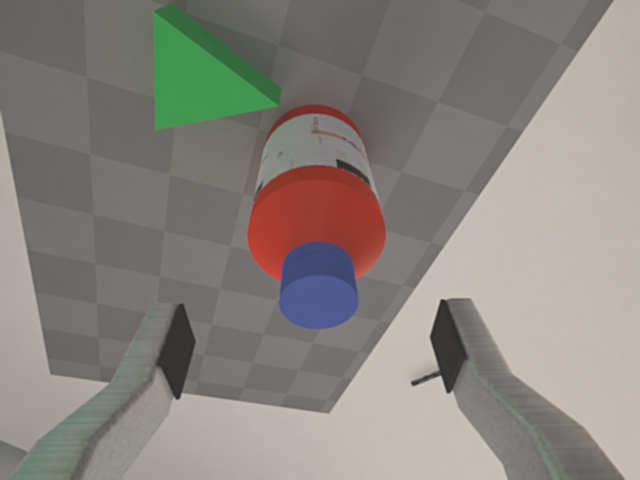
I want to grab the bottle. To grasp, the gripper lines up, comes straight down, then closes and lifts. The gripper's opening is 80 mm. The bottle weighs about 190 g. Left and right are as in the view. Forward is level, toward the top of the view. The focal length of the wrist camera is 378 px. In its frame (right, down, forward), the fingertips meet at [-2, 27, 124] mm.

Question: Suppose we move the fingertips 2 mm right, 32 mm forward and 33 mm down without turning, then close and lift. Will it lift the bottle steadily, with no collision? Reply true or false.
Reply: false

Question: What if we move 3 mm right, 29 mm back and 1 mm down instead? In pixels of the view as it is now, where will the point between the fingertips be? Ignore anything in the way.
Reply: [323, 369]

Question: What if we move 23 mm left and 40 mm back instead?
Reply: [254, 387]

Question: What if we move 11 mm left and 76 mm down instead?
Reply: [289, 197]

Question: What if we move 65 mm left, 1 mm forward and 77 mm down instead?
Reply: [176, 196]
